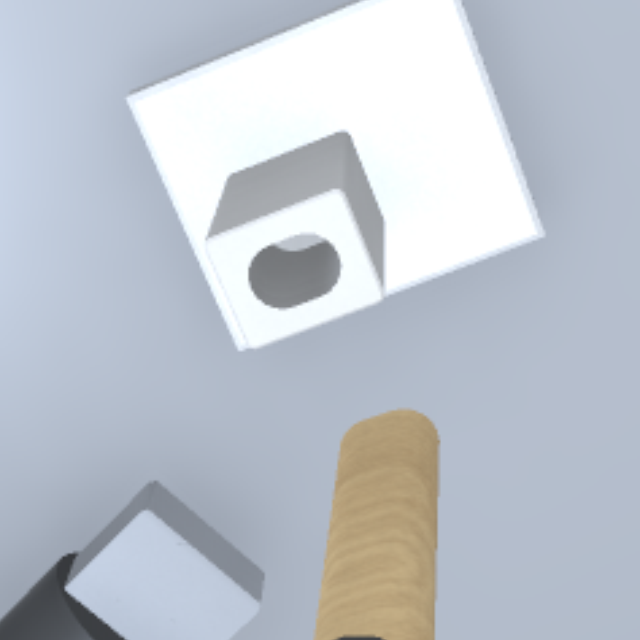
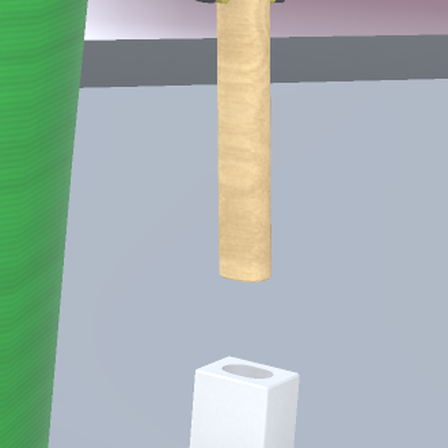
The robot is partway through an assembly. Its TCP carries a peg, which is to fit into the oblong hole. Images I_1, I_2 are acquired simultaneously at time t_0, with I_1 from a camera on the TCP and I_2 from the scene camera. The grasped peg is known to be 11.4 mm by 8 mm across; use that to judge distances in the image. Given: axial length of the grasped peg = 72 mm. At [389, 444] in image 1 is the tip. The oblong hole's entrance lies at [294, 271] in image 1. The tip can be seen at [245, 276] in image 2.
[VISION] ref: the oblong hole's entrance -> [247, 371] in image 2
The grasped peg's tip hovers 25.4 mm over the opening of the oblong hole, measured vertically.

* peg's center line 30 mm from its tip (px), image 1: [378, 579]
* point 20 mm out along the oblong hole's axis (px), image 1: [285, 321]
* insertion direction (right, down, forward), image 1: [0.01, -0.42, 0.91]
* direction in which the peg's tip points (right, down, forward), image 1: [0.04, -0.49, 0.87]
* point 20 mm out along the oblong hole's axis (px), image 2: [254, 282]
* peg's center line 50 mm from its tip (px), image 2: [243, 42]
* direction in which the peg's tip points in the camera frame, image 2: [0.02, 0.98, 0.18]
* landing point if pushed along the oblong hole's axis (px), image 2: [235, 393]
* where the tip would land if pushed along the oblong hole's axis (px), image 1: [389, 369]
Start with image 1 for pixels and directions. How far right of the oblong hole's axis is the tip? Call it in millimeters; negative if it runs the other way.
12.7
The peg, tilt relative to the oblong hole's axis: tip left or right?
right
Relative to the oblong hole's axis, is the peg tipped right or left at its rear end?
left
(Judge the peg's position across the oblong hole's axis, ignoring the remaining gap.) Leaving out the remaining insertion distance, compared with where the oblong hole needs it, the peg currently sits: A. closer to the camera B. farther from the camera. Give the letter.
B
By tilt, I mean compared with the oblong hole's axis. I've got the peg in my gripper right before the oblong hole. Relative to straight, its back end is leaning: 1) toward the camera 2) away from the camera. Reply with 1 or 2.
2
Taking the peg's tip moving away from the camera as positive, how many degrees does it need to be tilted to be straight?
5°
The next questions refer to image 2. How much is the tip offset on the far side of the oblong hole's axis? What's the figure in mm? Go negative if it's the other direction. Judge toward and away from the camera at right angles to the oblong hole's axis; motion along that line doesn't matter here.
-17.1
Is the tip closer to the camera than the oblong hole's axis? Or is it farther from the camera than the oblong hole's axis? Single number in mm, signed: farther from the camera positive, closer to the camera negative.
-17.1
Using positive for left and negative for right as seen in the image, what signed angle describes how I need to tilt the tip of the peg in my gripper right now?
5°
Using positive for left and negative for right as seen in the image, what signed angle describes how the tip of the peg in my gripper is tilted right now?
-5°
